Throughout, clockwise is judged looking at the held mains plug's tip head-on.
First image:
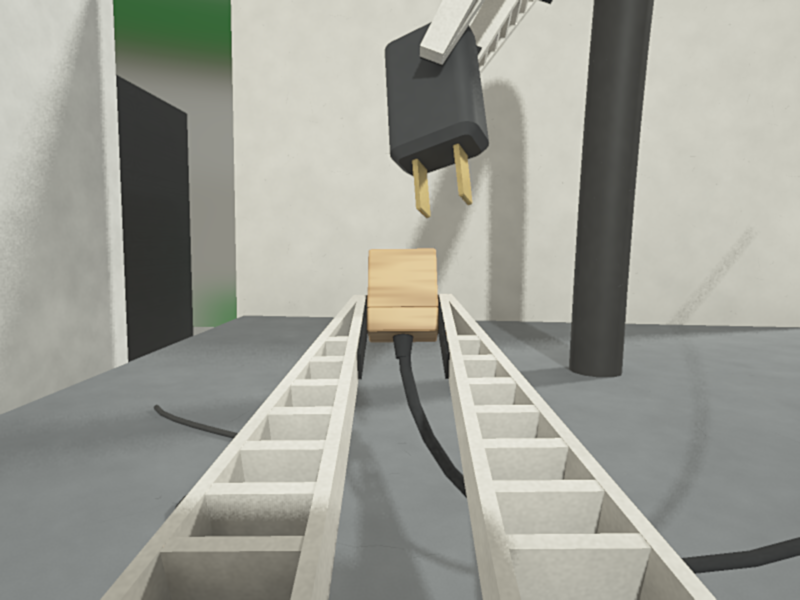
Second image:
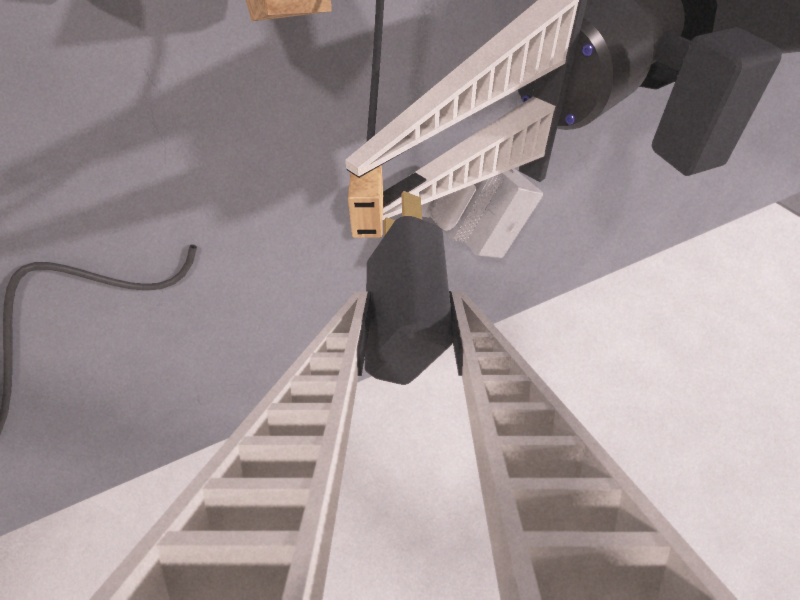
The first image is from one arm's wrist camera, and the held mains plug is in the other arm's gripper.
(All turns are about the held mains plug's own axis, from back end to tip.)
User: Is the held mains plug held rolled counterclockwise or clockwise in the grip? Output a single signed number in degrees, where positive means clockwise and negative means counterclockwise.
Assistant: -28

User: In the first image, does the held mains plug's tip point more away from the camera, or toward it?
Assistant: toward
